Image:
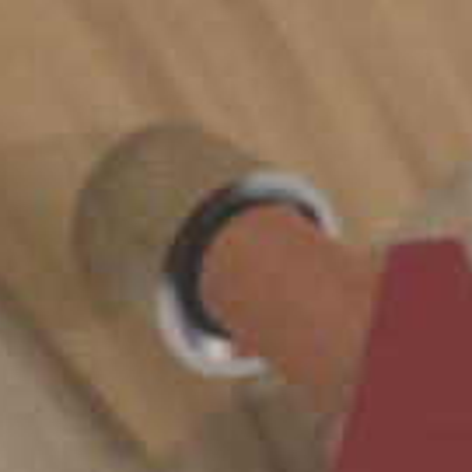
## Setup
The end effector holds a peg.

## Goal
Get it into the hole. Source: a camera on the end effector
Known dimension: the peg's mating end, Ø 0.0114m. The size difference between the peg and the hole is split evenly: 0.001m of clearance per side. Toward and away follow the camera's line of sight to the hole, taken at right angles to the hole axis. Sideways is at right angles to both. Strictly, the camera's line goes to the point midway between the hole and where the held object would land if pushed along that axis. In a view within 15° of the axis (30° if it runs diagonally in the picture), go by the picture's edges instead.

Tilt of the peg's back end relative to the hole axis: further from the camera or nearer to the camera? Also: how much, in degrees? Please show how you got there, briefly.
If it were straight, the peg would be seen about 40° from end-on
It's seen about 39° from end-on
Its back end leans 40 - 39 = 1° nearer to the camera, so its tip points further from the camera
=> 1° nearer
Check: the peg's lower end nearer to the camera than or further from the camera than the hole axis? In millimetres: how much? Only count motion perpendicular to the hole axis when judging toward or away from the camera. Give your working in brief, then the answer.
Tip at [259, 268], hole at [252, 275]
Gap along the axis ≈ 3.7 mm
Pushed straight in, it lands at [235, 253]
Its miss has a component of 25.9 px nearer to the camera
Scale that way ≈ 8.96 px/mm
Offset = 25.9 / 8.96 = 2.9 mm
=> 2.9 mm nearer
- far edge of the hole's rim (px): [301, 305]
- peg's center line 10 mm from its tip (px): [323, 316]
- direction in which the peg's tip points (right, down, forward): [-0.59, -0.33, 0.74]
